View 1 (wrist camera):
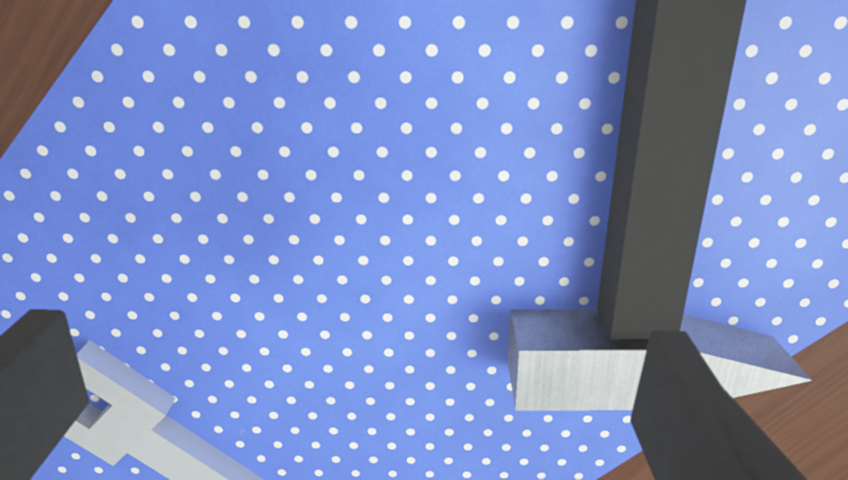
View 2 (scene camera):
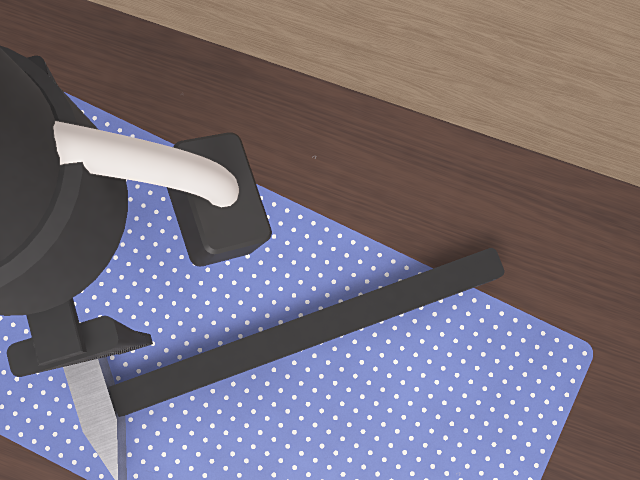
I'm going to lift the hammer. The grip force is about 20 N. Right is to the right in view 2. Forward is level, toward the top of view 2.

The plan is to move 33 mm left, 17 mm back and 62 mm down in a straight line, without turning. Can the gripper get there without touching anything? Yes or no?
No
